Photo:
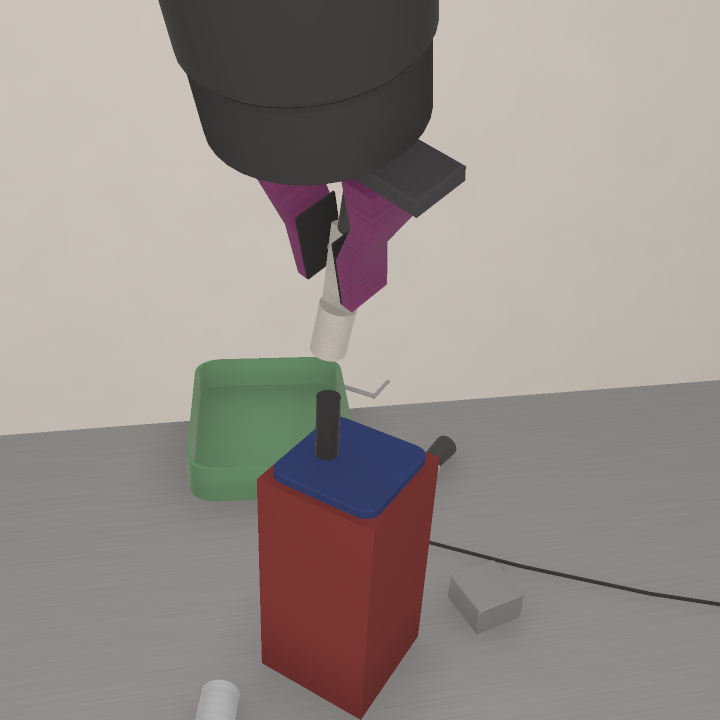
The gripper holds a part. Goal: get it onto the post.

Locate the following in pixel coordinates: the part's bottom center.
(327, 350)

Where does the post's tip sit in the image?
(328, 396)

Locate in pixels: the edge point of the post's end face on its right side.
(340, 396)

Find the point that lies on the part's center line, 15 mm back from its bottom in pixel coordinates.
(335, 319)

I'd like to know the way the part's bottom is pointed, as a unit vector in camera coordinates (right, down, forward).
[-0.20, 0.77, 0.60]

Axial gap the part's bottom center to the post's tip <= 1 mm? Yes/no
no

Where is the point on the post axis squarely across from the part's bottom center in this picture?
(330, 338)

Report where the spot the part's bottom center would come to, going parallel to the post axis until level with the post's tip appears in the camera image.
(326, 409)

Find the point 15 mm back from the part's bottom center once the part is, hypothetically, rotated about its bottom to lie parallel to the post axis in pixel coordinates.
(328, 316)

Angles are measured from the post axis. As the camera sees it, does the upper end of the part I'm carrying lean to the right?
Yes

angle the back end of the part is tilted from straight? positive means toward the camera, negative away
+8°

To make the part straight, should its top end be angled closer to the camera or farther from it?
It should be angled farther from the camera.

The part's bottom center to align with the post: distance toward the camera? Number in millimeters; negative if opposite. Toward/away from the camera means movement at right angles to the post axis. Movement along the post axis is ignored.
-9.6

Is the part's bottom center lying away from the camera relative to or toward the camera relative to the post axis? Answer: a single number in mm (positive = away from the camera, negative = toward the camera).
-9.6

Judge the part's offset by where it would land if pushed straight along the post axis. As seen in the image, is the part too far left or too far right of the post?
Too far left

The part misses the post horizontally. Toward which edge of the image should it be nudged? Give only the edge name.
right
